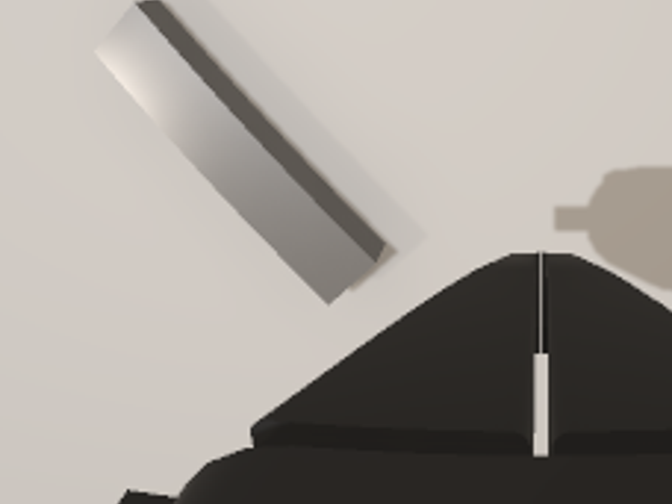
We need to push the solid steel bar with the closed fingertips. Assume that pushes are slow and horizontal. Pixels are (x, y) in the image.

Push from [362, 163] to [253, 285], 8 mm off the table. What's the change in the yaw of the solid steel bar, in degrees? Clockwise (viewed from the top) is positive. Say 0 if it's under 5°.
43
